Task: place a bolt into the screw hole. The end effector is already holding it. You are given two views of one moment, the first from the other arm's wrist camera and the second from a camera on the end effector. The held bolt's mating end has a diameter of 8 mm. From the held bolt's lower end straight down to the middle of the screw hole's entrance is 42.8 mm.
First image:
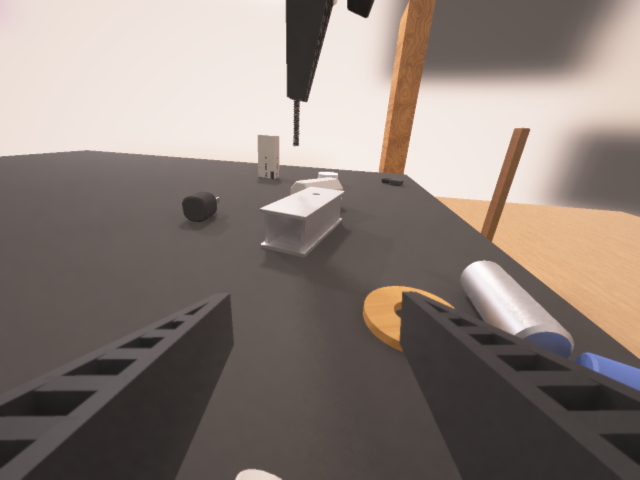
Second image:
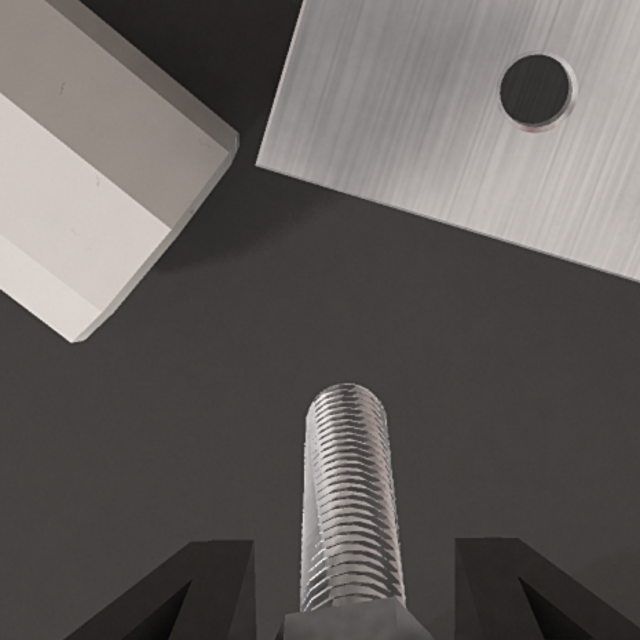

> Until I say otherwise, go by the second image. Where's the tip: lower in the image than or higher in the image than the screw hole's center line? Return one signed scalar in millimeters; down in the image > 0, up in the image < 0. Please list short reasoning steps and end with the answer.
Tip at [346, 418], screw hole at [536, 91]
Gap along the axis ≈ 42.8 mm
Pushed straight in, it lands at [346, 289]
Its miss has a component of 197.6 px down in the image
Scale that way ≈ 7.65 px/mm
Offset = 197.6 / 7.65 = 25.8 mm
Answer: 25.8
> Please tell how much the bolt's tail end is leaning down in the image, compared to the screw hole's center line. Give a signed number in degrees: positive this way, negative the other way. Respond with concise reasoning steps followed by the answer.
Tip at [346, 418]
30 mm back along its center line: [352, 575]
If it were straight, that would be at [345, 572]
The difference has a component of 2.5 px down in the image
At about 11.56 px/mm, that's 2.5 / 11.56 = 0.2 mm
Its tail end leans asin(0.2 / 30) = 0° that way
Answer: 0
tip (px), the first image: [296, 146]
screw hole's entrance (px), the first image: [316, 194]
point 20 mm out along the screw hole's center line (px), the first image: [318, 173]
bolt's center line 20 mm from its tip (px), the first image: [296, 125]
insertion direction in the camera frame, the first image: [-0.06, 0.92, 0.39]
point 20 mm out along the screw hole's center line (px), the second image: [562, 119]
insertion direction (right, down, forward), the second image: [0.00, -0.31, 0.95]
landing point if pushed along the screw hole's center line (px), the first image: [294, 187]
